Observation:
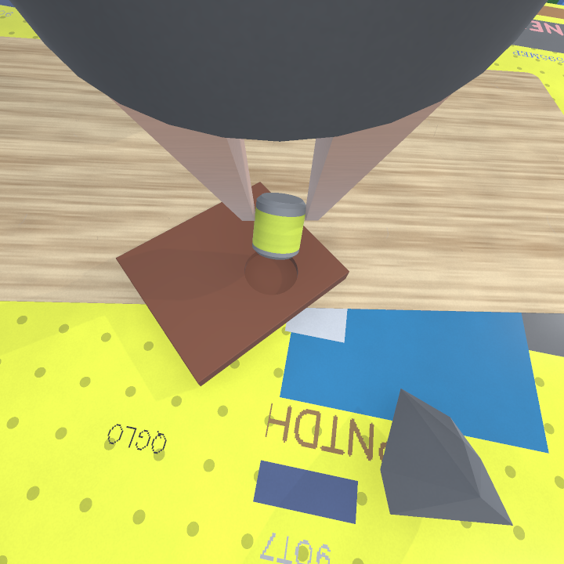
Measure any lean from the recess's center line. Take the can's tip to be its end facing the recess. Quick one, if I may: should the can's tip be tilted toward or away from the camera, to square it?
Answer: Away
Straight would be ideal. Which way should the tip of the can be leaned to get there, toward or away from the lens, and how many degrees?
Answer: Away from the lens, 34.5°
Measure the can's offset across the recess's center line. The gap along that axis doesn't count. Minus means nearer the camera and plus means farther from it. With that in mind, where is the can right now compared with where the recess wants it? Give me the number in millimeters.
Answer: +4 mm
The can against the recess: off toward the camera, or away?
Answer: away
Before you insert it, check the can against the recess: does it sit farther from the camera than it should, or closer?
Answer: Farther
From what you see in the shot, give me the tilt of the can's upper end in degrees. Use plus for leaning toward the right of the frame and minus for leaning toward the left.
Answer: 2.1°
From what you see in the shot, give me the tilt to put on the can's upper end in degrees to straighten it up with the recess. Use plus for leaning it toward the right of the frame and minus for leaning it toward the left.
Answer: -2.1°
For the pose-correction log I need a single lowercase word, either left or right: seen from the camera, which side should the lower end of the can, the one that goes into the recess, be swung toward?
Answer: right
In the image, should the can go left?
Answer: Yes
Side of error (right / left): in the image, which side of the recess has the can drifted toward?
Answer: Right
